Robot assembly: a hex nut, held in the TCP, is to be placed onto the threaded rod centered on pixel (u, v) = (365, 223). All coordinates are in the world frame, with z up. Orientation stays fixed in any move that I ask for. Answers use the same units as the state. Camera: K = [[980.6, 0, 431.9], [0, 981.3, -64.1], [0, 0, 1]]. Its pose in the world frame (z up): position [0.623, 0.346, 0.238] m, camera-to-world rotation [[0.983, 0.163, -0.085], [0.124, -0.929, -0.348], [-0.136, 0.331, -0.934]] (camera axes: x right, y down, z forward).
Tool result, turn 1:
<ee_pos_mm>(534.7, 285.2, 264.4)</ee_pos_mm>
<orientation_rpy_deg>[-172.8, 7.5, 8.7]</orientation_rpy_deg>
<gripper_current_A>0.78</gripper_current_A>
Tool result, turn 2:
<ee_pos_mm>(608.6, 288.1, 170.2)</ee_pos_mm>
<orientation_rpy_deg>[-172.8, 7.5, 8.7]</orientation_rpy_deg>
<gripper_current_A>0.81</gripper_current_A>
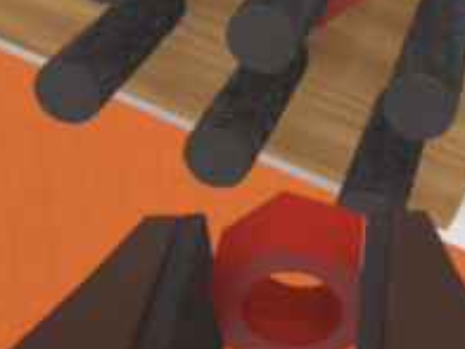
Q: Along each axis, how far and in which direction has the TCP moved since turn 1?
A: (73.9, 2.9, -94.2)

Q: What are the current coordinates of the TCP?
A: (608.6, 288.1, 170.2)

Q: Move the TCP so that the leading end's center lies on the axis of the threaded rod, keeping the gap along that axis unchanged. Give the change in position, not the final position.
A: (3.3, -8.8, 0.0)

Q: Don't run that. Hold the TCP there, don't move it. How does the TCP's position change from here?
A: (0.0, 0.0, 0.0)
